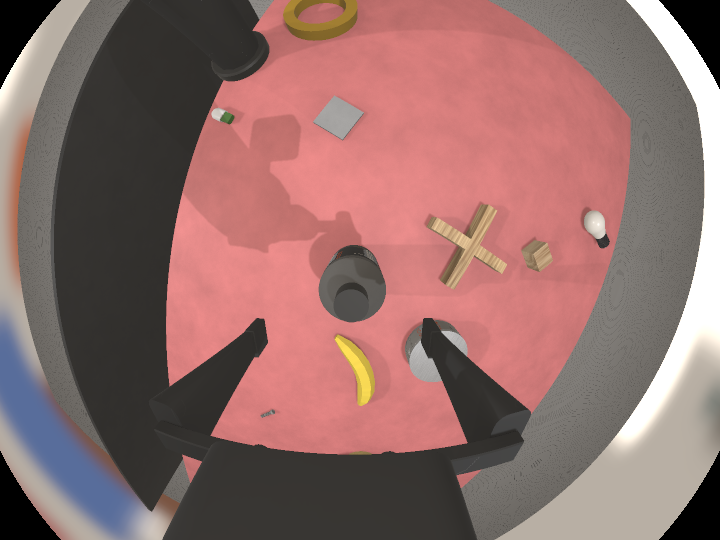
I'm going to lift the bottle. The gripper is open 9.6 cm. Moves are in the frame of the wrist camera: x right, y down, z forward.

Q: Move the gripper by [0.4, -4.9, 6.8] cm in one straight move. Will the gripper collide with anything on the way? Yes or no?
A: No
